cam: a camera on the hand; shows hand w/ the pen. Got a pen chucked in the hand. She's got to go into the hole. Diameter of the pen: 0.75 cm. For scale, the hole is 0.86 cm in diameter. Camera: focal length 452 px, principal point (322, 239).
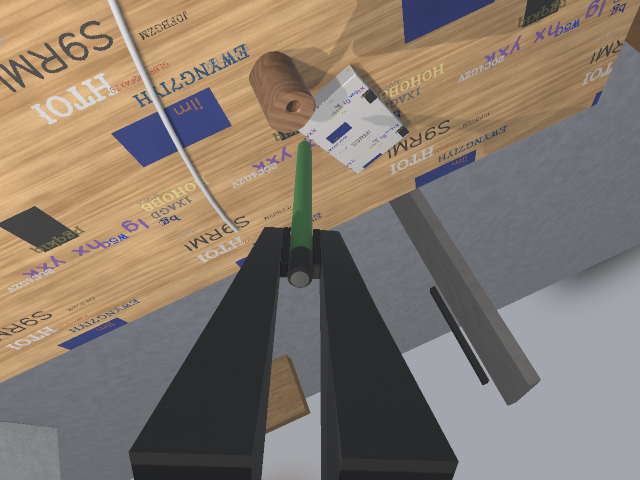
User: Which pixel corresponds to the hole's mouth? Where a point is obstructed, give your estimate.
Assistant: (294, 107)
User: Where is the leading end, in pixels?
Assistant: (305, 138)
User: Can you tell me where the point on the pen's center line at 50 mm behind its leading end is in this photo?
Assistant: (303, 170)
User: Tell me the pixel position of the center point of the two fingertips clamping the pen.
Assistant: (301, 234)
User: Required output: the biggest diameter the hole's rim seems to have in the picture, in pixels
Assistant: 15 px
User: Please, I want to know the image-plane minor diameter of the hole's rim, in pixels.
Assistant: 11 px
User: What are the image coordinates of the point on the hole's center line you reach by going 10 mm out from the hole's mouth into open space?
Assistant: (299, 118)
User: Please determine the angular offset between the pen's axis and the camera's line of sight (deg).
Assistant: 17 deg
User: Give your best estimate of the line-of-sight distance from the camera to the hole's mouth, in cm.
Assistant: 27.4 cm
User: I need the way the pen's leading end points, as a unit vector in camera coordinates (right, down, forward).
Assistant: [-0.02, -0.49, 0.87]
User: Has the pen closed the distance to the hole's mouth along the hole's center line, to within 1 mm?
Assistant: no
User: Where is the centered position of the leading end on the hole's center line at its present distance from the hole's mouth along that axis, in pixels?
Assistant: (306, 131)
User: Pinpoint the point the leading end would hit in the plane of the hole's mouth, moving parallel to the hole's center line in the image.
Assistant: (292, 114)
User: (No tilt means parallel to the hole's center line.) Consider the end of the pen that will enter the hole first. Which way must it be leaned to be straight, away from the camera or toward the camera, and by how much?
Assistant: Toward the camera, 33°
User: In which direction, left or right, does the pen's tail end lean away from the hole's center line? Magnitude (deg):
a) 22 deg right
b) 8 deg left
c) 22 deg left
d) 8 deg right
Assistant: b
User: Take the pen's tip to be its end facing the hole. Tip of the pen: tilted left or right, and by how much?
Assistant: Right by 8°
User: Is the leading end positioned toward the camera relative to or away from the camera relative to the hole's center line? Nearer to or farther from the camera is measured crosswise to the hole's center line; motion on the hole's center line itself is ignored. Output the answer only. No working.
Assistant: away
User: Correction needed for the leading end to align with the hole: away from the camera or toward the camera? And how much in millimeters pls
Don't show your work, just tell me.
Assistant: toward, 4.3 mm
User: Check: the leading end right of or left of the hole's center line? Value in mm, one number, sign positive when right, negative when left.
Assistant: -2.6
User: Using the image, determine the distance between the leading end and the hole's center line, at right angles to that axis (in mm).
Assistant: 5.0 mm
